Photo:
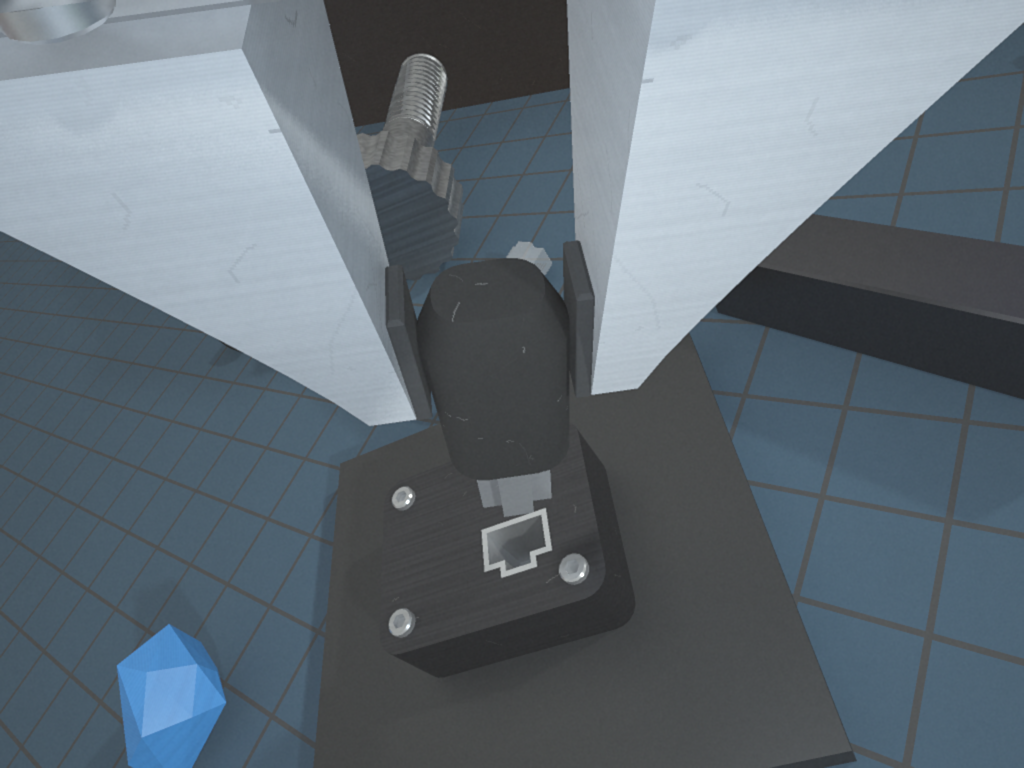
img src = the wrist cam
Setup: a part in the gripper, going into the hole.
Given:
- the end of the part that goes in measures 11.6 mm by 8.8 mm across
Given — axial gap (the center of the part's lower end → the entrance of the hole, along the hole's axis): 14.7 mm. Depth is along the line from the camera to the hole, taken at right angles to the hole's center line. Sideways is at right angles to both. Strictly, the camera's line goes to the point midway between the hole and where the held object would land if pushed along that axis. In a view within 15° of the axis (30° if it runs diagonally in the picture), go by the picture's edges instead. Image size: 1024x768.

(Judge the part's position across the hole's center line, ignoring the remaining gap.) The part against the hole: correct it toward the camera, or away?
away
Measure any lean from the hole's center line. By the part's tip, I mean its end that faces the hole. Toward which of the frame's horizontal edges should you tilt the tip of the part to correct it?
Toward the top edge
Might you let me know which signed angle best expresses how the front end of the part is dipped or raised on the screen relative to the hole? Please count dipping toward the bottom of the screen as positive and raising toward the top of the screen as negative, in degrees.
+15°
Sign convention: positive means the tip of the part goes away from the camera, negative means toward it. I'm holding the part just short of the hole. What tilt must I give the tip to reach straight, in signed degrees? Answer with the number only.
-17
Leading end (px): (515, 486)
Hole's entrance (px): (515, 539)
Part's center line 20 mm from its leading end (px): (506, 423)
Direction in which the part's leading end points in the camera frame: [0.07, 0.58, 0.81]
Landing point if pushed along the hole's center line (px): (549, 522)
